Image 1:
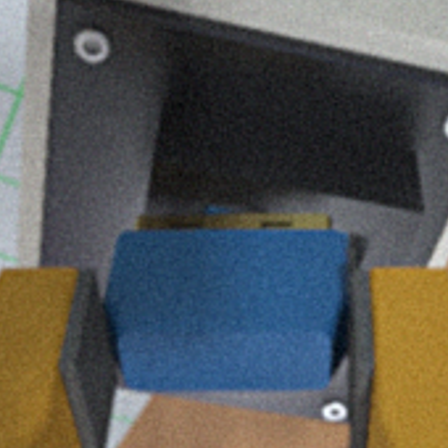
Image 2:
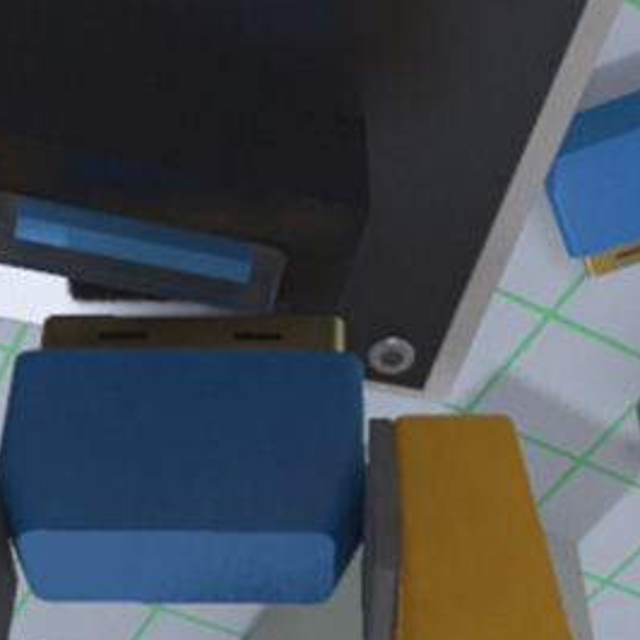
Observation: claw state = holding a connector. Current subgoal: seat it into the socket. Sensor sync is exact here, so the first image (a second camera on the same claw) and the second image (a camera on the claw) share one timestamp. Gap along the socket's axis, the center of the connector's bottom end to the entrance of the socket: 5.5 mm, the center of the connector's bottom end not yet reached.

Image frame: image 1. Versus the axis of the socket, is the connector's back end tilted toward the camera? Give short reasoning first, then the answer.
If it were straight, the connector would be seen about 41° from end-on
It's seen about 37° from end-on
Its back end leans 41 - 37 = 4° toward the camera, so its leading end points away from the camera
Answer: Yes
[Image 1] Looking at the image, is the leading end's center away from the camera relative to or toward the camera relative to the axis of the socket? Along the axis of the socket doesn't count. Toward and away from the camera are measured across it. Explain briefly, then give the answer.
Image 1: leading end at (234, 235), socket at (276, 239)
Image 2: leading end at (195, 343), socket at (134, 255)
Let g be the gap along the axis, d the offset away from image 1's camera, and s the offset to the right in image 1
s ≈ -5.9 mm
In image 1 it looks -0.4 mm out along the axis: 0.66 g + 0.75 d + 0.02 s = -0.4
In image 2 it looks 7.0 mm out along the axis: 0.61 g - 0.79 d + 0.08 s = 7.0
Solving: g = 5.5 mm, d = -5.2 mm
Answer: Toward
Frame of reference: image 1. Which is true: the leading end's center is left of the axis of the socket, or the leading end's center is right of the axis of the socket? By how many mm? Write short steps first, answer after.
Leading end at (234, 235), socket at (276, 239)
Gap along the axis ≈ 5.5 mm
Pushed straight in, it lands at (236, 210)
Its miss has a component of 40.9 px left
Scale that way ≈ 6.95 px/mm
Offset = 40.9 / 6.95 = 5.9 mm
Answer: 5.9 mm left
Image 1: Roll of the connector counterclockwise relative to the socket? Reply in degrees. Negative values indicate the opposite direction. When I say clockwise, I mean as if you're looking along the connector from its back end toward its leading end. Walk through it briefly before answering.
Across its leading end, its midline runs from (137, 236) to (331, 235)
Matched to the socket, that would run from (138, 217) to (328, 253)
So it's rolled about 14° counterclockwise
Answer: 14
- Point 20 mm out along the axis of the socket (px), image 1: (273, 340)
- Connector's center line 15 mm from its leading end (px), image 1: (229, 306)
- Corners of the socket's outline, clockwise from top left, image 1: (189, 201), (372, 237), (357, 275), (180, 242)
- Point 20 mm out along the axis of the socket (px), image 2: (115, 407)
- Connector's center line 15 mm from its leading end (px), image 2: (185, 471)
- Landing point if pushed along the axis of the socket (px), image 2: (197, 305)
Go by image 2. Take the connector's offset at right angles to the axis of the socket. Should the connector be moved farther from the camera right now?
No
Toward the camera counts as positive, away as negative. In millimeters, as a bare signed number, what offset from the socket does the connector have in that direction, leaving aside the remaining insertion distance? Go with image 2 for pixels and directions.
-4.8
